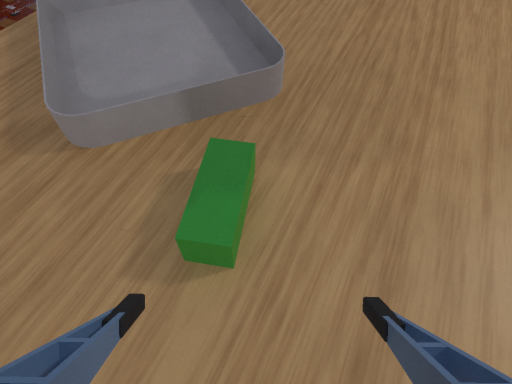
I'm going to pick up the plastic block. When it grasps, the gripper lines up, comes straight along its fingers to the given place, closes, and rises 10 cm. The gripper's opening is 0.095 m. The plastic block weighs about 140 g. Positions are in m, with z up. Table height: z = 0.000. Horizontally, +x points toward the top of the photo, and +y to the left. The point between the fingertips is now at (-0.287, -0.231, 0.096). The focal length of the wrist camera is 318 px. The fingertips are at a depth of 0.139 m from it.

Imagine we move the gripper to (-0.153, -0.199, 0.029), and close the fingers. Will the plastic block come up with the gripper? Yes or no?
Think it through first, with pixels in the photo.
Open fingertips: (160, 166) and (272, 167)
Their height above the table: 0.029 m
Way in: clear.
The fingers overlap it by 0.014 m from their tips.
Width at the pads: 0.041 m
Once gripped, the pads press on it head-on.
Weight: about 140 g
Center of mass: (221, 199)
The pads can hold that.
Answer: Yes

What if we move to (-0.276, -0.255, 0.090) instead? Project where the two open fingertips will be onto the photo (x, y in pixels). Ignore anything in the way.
(204, 281) and (405, 284)

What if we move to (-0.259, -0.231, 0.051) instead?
(175, 276) and (332, 278)
